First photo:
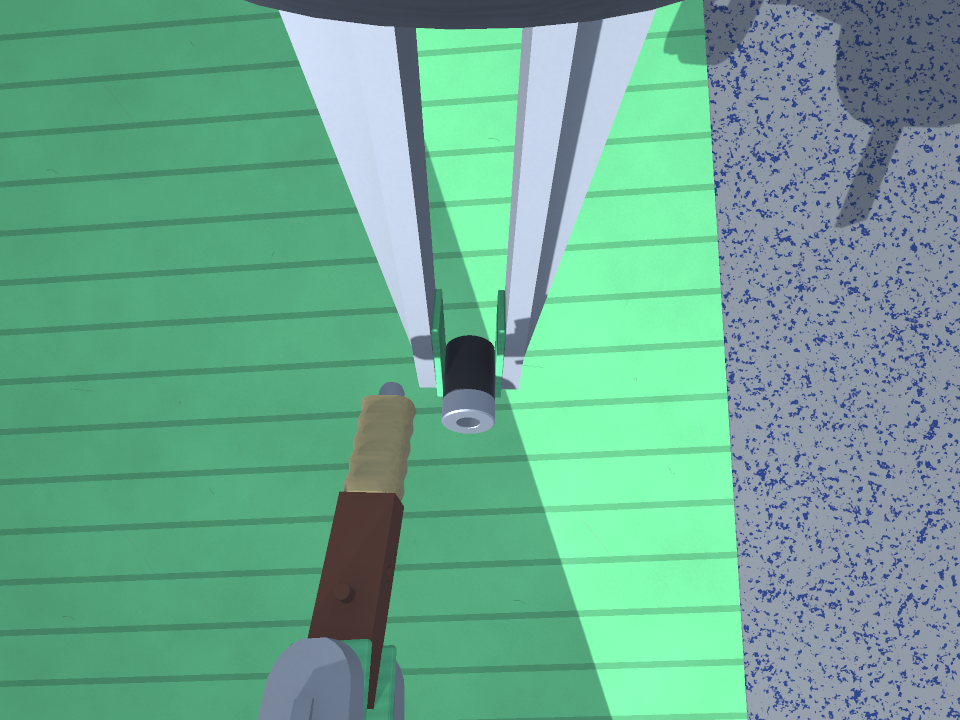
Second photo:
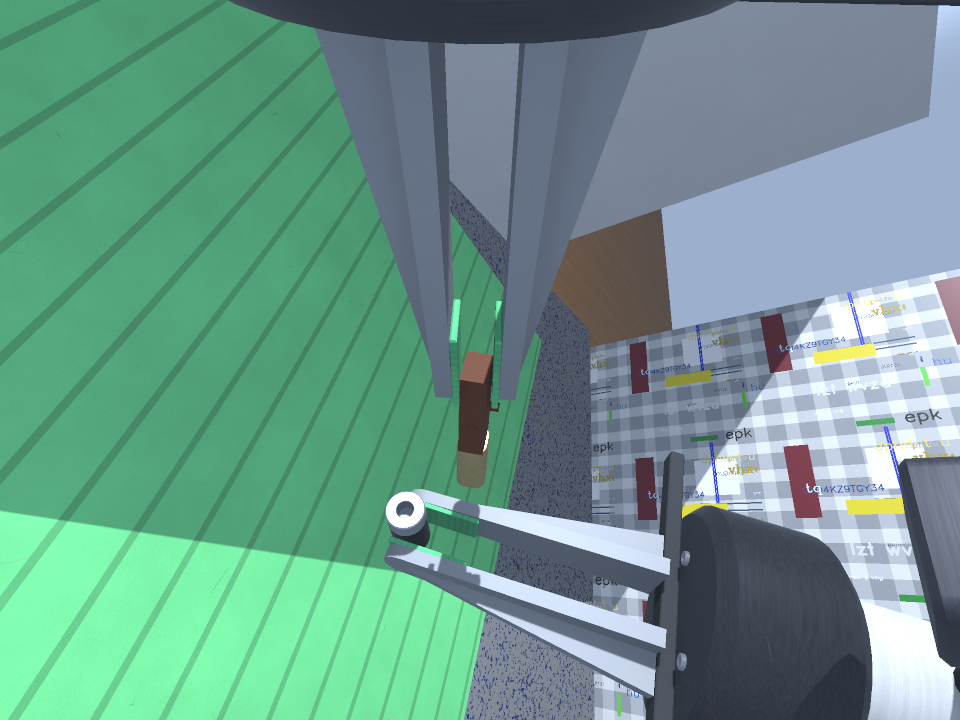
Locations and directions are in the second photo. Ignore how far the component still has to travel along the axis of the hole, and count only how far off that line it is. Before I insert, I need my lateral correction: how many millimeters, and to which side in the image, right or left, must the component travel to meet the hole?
25 mm, left
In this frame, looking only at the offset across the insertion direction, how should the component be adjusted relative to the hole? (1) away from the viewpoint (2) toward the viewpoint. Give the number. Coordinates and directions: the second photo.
2
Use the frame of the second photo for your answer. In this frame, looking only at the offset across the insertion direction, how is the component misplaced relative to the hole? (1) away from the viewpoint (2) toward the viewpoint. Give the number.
1
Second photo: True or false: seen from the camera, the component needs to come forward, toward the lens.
True
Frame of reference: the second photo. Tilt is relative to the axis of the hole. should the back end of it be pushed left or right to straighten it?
left
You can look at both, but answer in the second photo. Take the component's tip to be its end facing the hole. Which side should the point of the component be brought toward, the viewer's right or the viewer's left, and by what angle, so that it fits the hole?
The viewer's right, 3°
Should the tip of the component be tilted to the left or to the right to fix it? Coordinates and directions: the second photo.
The tip should be tilted to the right.
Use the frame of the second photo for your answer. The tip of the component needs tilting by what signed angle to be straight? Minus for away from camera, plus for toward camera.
-2°
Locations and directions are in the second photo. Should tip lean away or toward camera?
away
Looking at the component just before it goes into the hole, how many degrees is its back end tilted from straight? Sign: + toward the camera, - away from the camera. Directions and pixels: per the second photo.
-2°
